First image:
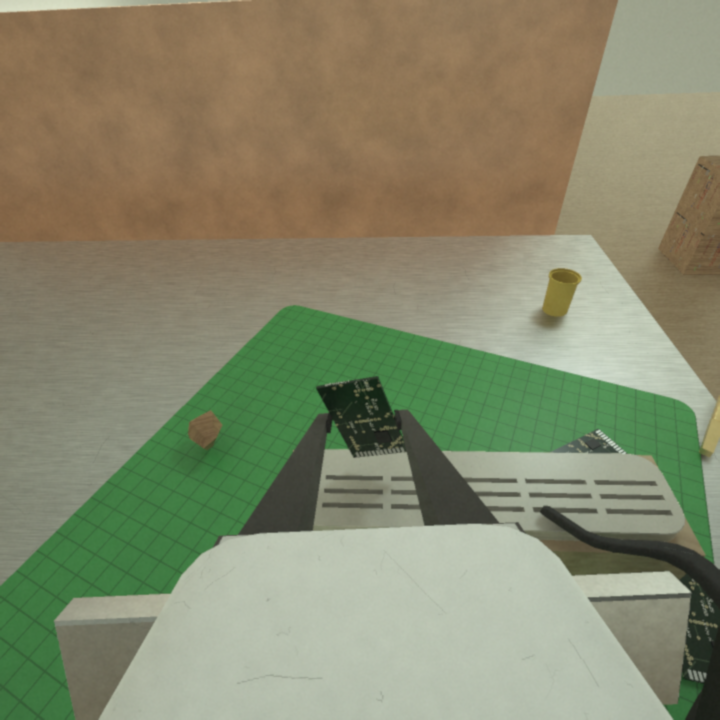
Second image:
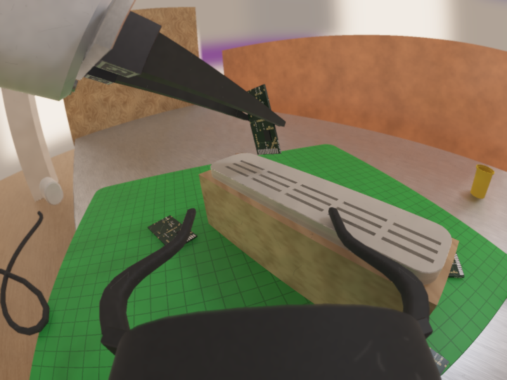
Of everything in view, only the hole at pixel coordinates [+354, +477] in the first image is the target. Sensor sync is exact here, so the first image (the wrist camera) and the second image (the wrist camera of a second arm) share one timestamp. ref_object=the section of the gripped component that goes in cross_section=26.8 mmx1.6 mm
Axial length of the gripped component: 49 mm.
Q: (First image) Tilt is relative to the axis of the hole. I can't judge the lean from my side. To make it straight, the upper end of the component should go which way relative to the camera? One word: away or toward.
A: toward
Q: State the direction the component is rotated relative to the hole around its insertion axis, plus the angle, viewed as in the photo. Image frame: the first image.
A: clockwise, 3°
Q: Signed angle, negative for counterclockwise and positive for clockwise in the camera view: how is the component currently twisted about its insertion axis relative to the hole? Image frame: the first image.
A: 3°
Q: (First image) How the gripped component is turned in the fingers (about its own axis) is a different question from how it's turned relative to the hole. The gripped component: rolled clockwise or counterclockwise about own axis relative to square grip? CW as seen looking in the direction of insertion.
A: clockwise
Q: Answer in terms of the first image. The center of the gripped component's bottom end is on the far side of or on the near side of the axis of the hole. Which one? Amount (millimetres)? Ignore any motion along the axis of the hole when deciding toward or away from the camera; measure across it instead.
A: 5.9 mm to the far side
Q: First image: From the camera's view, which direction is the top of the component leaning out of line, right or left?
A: Left
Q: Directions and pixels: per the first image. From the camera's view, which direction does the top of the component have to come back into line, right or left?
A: Right
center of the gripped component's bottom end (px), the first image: (380, 453)
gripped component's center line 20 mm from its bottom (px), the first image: (367, 427)
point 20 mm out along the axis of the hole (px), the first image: (352, 452)
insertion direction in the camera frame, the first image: [0.04, 0.75, 0.66]
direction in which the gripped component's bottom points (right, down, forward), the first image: [0.31, 0.73, 0.61]
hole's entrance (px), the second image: (251, 165)
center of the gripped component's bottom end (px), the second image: (268, 154)
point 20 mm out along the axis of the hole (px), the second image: (249, 140)
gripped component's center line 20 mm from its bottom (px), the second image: (262, 127)
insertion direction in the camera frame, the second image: [0.06, 0.88, 0.46]
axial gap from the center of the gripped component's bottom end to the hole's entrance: 9.9 mm
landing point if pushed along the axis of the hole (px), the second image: (269, 166)
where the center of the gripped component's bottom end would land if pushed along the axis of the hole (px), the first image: (380, 466)
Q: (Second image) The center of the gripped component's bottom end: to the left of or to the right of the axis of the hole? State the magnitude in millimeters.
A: 13.4 mm right
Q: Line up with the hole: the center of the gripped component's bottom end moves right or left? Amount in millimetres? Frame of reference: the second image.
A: 13.4 mm left
